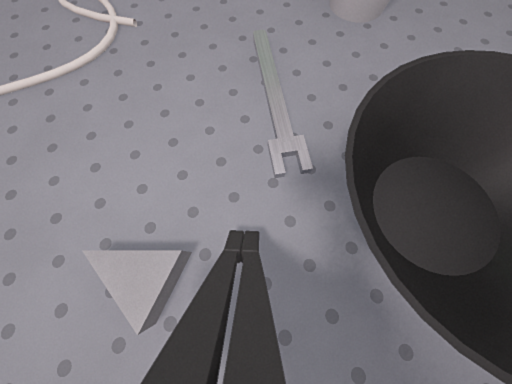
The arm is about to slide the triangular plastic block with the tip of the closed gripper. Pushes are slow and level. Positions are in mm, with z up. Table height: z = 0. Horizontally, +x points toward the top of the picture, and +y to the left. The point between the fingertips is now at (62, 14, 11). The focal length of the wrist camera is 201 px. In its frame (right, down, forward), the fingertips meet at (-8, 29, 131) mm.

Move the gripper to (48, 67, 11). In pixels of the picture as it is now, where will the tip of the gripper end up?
(160, 258)

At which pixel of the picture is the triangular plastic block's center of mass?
(143, 275)

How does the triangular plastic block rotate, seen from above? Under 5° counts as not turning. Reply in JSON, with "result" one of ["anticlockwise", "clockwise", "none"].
{"result": "anticlockwise"}

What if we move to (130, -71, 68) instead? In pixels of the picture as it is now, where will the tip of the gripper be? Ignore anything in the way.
(410, 81)
